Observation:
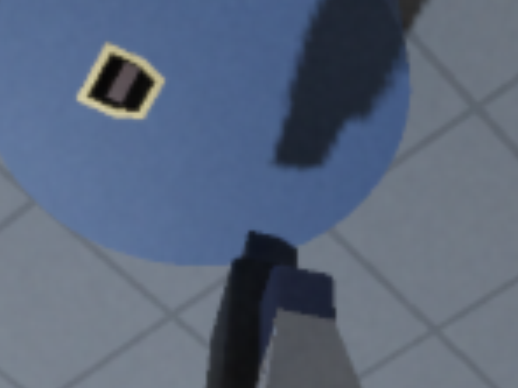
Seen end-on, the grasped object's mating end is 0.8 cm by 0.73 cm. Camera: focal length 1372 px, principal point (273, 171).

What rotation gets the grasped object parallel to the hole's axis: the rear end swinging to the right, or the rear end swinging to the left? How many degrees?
right, 2 deg
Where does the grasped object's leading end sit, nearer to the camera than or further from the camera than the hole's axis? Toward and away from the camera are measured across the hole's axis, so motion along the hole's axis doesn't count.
further
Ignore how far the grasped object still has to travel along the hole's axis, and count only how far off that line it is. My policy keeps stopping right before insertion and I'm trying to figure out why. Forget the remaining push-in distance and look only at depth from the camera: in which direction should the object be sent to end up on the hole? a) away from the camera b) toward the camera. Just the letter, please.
b
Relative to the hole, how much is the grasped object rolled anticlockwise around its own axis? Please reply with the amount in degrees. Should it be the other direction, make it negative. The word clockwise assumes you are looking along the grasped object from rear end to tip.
+14
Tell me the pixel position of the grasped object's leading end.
(267, 258)
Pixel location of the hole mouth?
(122, 85)
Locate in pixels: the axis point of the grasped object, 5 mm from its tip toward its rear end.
(266, 277)
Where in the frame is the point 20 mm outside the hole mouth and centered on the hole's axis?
(108, 165)
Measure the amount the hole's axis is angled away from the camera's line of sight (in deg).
31 deg
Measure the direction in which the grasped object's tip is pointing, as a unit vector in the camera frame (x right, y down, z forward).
[0.02, -0.48, 0.88]
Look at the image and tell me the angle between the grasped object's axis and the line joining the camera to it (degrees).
32 deg
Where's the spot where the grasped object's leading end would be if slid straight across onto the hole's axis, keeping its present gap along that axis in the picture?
(114, 132)
